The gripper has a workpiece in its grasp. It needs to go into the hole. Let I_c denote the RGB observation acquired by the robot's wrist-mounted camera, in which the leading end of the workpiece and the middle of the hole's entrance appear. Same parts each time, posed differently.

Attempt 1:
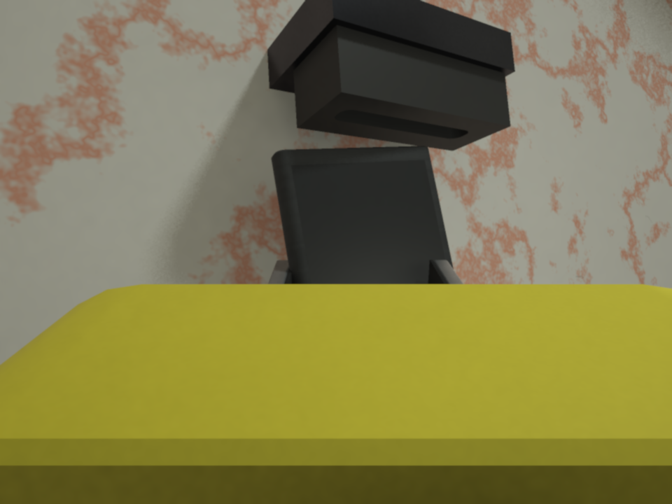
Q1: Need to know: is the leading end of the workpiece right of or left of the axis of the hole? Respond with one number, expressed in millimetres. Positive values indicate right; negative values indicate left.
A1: -17.3

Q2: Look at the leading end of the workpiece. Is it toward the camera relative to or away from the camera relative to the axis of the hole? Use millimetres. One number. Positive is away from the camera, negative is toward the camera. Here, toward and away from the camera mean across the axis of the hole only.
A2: -13.1

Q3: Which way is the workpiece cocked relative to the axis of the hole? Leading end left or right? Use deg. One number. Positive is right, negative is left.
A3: -6

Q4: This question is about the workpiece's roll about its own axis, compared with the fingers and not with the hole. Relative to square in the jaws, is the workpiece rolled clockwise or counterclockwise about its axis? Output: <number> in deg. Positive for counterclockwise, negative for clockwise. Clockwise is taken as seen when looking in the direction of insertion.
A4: -22

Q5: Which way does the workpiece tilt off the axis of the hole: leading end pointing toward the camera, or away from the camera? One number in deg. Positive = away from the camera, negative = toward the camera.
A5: 1

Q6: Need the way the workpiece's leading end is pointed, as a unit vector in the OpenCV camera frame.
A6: [-0.17, -0.98, 0.12]

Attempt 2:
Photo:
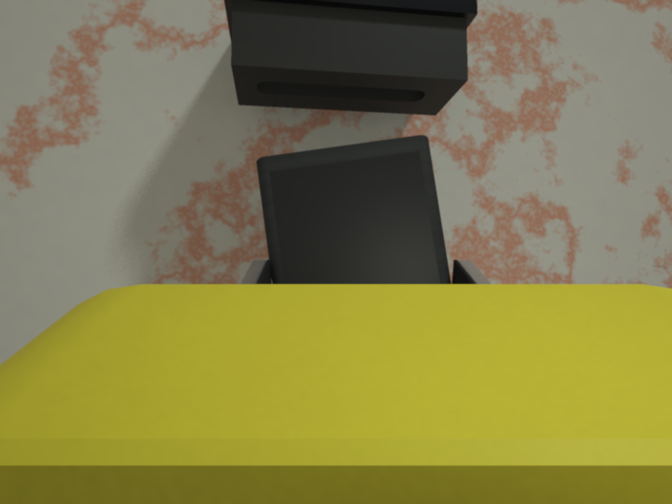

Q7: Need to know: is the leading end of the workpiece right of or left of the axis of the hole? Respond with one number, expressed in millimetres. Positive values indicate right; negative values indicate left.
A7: -0.1

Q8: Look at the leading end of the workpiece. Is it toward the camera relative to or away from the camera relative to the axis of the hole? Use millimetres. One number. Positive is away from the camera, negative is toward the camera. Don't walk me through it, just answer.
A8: -4.4

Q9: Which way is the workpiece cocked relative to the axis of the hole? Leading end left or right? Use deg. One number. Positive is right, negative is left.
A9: -8

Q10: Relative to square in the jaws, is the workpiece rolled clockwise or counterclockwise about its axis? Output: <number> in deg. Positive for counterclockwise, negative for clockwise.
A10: 0

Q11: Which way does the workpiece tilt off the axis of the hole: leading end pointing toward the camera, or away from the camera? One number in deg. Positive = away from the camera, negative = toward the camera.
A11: -1

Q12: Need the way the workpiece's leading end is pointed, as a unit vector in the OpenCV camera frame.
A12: [-0.14, -0.99, 0.07]

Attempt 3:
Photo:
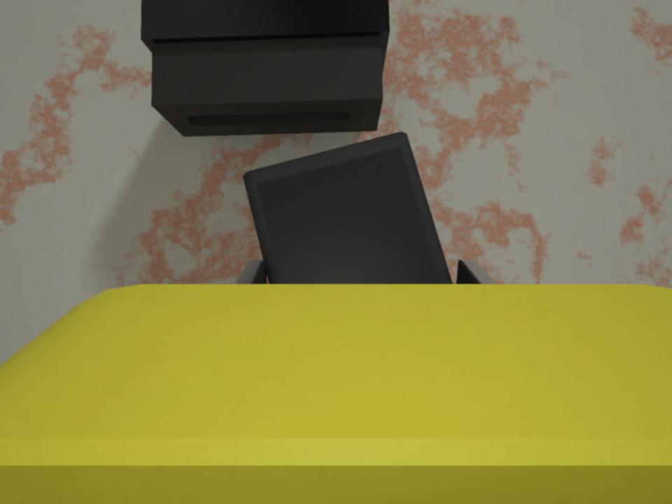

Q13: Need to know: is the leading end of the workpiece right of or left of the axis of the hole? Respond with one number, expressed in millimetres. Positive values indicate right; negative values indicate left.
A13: 17.5

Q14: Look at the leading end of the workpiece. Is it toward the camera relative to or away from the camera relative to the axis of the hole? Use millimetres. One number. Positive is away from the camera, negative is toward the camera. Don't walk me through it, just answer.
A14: -8.1

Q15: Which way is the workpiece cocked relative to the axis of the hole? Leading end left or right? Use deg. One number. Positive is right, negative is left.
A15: -13

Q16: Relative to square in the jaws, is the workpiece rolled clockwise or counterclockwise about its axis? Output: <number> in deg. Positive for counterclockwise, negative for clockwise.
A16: 0

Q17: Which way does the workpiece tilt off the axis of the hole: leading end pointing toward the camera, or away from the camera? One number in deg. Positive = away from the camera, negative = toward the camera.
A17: 5

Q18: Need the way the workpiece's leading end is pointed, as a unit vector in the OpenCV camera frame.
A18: [-0.26, -0.96, 0.14]

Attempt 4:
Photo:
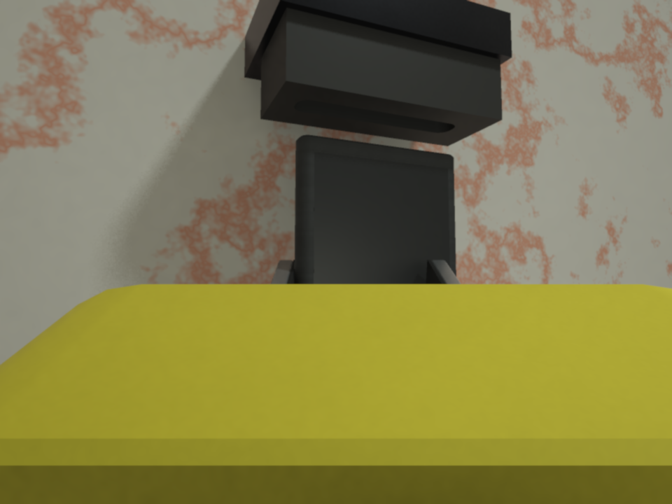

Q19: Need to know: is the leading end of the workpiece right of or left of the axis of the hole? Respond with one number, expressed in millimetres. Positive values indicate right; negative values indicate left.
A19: 0.0

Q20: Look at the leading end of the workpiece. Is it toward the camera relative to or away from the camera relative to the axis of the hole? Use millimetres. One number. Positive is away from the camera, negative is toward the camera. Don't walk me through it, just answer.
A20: 0.2

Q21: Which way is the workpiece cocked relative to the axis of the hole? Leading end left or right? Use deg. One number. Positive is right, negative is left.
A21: 0

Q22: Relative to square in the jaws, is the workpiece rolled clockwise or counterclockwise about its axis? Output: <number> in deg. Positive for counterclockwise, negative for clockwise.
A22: -22

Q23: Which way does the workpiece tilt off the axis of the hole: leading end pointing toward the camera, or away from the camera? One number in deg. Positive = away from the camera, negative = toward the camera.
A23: 0

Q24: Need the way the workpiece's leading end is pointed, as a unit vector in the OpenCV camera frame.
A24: [0.00, -1.00, 0.09]

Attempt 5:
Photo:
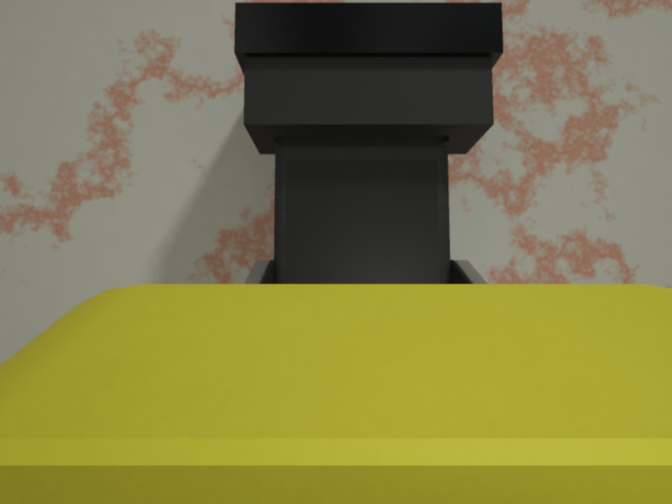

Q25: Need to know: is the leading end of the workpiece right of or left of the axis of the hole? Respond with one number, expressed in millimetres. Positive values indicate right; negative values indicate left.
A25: 0.0

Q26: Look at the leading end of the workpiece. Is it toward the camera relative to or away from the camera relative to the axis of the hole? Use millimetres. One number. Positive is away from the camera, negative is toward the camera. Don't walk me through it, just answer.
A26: 0.0

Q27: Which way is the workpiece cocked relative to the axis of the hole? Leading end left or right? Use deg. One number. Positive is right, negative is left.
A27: 0

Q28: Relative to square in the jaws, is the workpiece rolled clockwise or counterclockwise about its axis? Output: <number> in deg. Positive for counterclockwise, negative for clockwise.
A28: 0

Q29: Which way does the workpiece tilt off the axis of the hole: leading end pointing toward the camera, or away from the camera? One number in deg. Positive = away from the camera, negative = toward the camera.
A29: 0

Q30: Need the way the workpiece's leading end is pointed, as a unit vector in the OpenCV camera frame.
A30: [0.00, -1.00, 0.09]

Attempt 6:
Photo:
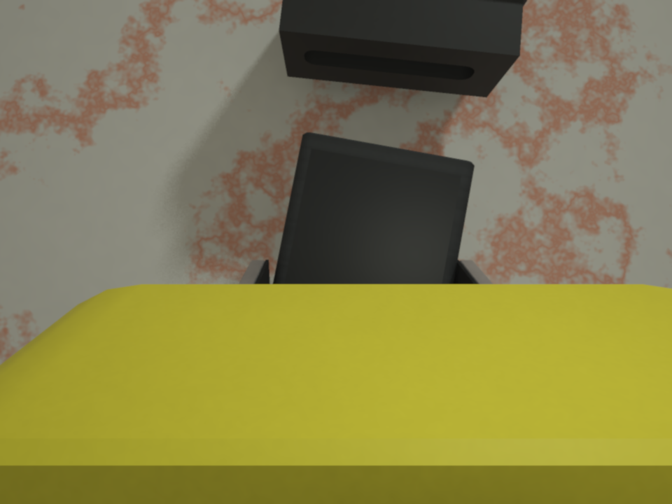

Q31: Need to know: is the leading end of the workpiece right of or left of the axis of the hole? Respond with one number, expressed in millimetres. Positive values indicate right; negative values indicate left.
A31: 2.1

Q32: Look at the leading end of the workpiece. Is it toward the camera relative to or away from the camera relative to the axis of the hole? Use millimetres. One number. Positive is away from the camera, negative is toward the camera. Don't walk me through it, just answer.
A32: -2.9

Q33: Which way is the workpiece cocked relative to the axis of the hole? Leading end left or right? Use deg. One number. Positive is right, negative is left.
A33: 5

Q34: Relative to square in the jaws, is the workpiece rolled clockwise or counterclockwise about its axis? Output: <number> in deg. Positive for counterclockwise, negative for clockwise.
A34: 2

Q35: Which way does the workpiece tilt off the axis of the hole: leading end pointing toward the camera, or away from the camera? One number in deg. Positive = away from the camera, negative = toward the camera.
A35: -2

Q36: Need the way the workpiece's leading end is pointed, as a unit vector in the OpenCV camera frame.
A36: [0.19, -0.98, 0.05]

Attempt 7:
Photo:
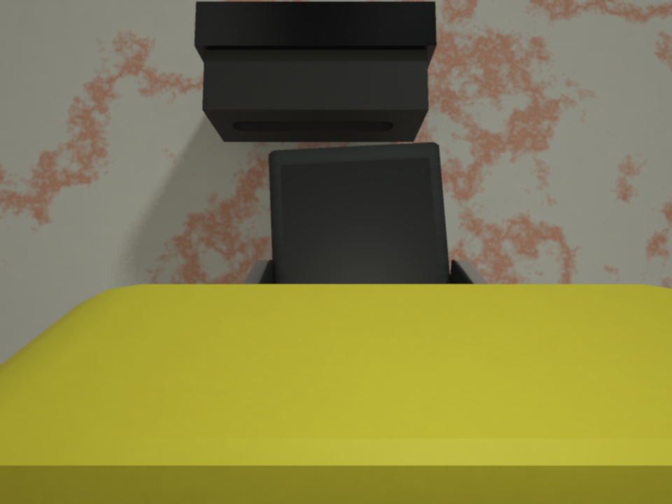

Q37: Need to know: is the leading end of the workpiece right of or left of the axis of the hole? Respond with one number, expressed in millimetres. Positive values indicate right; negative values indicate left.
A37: 13.0

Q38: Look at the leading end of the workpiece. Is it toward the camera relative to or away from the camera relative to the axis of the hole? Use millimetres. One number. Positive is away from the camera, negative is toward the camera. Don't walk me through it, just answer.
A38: -11.1

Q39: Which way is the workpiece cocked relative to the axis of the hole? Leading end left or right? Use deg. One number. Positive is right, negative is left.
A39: -3

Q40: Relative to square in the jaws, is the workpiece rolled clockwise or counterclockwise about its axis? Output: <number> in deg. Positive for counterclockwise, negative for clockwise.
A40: 0

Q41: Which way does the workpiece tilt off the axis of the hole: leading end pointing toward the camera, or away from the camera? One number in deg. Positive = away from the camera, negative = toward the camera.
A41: 0

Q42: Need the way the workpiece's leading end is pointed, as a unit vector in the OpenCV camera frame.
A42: [-0.05, -0.99, 0.12]

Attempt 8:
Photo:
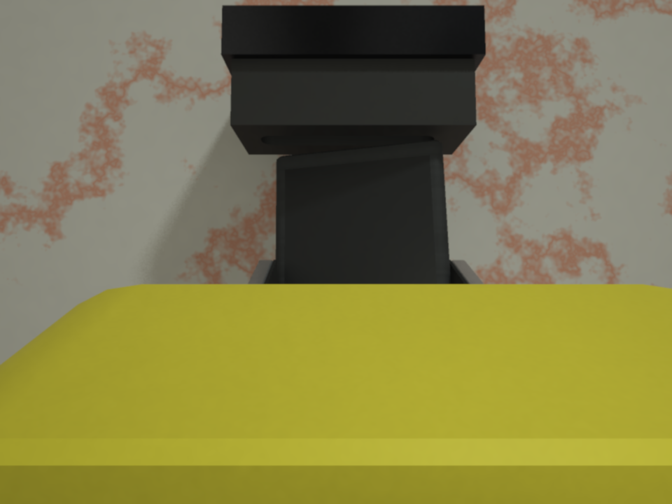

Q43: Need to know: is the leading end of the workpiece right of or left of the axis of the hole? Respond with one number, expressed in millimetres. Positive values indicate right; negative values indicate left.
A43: 2.9

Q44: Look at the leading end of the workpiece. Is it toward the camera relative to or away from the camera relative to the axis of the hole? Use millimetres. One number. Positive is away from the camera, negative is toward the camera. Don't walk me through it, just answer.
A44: 1.8

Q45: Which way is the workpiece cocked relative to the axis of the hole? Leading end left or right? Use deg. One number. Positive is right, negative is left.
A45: -1

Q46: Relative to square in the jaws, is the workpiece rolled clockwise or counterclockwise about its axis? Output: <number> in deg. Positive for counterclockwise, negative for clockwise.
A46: 13

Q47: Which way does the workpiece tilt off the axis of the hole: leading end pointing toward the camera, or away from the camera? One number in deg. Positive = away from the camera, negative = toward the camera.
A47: 5

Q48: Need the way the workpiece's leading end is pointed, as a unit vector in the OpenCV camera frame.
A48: [-0.02, -0.98, 0.18]
